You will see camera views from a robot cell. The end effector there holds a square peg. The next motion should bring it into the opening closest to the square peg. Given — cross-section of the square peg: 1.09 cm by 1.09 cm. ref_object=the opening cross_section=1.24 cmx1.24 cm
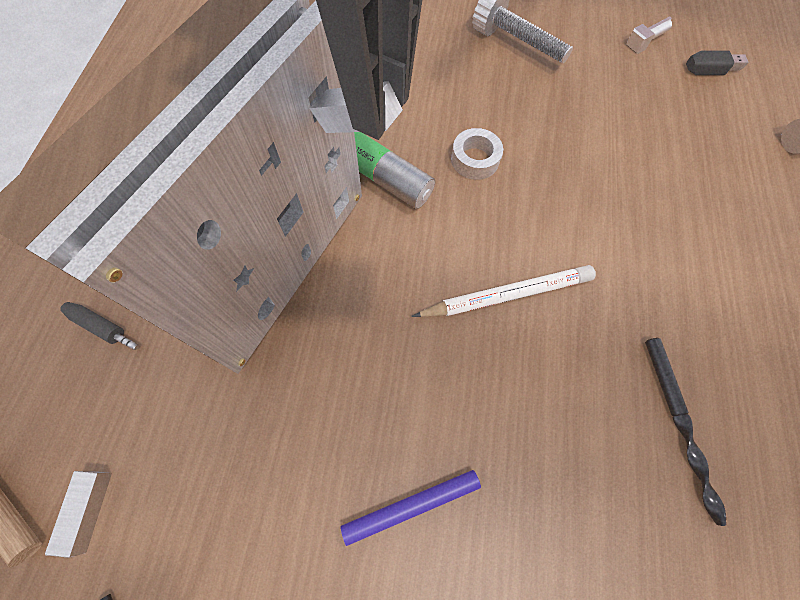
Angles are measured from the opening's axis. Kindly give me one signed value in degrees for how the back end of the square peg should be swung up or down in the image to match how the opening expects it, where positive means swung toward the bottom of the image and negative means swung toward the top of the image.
+16°

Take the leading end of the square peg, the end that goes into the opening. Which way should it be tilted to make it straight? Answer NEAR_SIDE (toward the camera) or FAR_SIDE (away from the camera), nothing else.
NEAR_SIDE

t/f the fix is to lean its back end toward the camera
false

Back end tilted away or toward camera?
toward

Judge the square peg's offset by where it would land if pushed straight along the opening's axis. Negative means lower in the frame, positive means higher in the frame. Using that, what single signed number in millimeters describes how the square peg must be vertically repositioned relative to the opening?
+3.1 mm

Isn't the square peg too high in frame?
No
